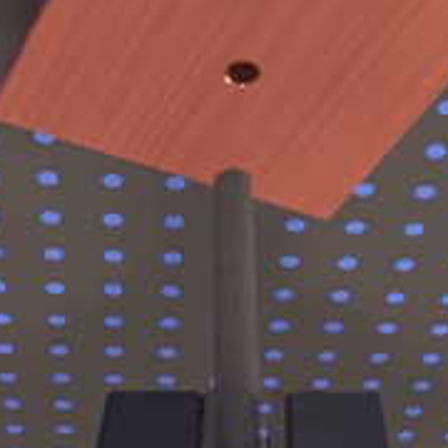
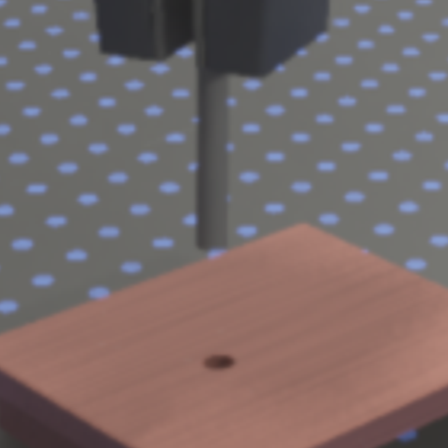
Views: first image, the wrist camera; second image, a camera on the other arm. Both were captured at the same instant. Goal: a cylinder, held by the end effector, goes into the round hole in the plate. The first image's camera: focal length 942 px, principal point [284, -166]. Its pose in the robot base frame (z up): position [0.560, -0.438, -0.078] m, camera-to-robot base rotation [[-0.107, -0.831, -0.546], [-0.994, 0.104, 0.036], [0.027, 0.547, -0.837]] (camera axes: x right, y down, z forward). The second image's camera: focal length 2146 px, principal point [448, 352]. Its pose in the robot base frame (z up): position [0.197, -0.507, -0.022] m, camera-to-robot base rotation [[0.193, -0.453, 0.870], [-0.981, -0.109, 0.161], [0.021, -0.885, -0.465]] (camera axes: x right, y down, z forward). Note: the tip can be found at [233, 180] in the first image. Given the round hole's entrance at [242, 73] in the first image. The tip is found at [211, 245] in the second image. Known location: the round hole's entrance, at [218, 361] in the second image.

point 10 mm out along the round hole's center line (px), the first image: [241, 132]
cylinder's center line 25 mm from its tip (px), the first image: [236, 392]
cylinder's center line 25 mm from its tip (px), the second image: [212, 78]
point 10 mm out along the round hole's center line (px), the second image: [216, 299]
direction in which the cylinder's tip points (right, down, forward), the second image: [-0.06, 0.89, 0.46]
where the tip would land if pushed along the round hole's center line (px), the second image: [215, 357]
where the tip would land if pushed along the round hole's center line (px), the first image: [235, 68]
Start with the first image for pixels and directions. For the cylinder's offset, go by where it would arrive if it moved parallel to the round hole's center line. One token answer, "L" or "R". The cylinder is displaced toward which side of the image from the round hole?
L
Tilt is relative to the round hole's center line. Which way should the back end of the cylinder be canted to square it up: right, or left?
It should be canted left.
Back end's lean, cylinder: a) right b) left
a
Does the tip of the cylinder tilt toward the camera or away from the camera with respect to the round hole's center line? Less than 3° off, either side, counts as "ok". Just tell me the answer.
ok
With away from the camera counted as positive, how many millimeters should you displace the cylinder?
1 mm
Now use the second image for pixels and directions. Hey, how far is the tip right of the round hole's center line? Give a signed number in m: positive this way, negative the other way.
0.000
